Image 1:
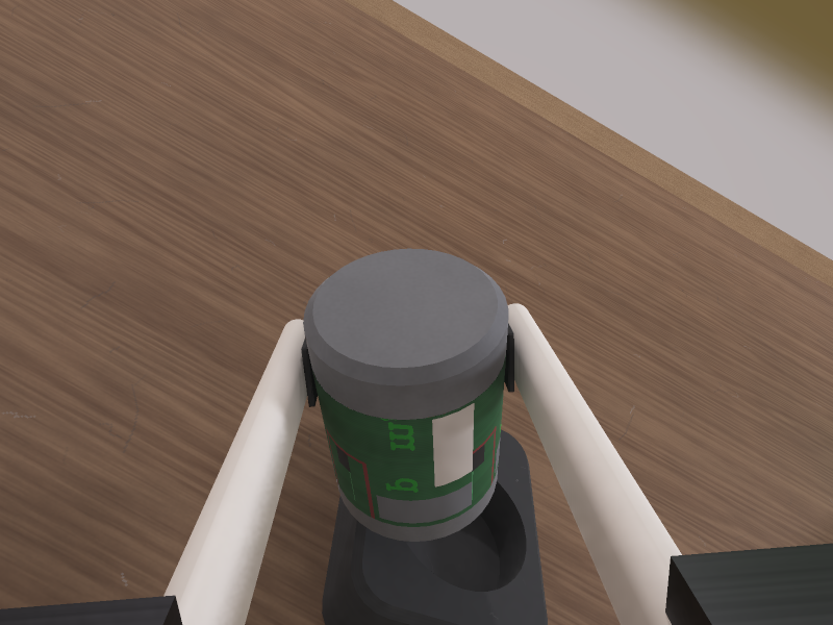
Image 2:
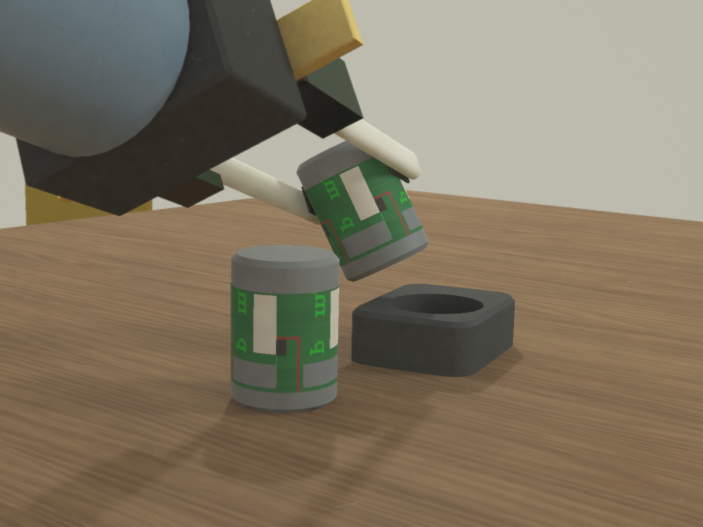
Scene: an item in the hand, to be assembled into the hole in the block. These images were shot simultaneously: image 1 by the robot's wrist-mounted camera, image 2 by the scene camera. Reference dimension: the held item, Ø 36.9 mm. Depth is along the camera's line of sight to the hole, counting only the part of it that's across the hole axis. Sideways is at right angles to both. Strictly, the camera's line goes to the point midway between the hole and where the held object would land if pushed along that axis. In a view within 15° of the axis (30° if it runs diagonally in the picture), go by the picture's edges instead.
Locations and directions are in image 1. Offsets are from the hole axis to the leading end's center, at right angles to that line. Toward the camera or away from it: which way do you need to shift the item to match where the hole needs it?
Away
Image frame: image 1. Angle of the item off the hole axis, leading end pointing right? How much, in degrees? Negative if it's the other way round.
22
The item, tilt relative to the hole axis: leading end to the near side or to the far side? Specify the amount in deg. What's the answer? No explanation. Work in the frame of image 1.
far side, 18°
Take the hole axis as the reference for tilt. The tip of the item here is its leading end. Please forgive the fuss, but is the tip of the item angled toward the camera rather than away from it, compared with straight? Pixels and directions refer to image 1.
No
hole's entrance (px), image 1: (461, 517)
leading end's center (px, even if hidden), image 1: (417, 472)
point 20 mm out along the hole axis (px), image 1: (501, 474)
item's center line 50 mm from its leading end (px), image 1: (405, 308)
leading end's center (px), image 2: (389, 264)
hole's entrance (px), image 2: (436, 303)
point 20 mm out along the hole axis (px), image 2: (437, 254)
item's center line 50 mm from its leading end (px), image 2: (337, 152)
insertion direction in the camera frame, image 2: [-0.02, 0.98, 0.18]
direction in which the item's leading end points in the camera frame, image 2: [0.42, 0.91, 0.02]
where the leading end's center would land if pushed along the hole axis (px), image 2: (388, 299)
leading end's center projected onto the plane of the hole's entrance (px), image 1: (392, 505)
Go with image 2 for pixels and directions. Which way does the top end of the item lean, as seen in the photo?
Left
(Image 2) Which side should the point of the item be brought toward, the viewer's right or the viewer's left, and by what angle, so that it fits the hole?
The viewer's left, 27°
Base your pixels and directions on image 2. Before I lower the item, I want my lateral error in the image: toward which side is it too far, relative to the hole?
The left.
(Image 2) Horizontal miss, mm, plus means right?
-19 mm
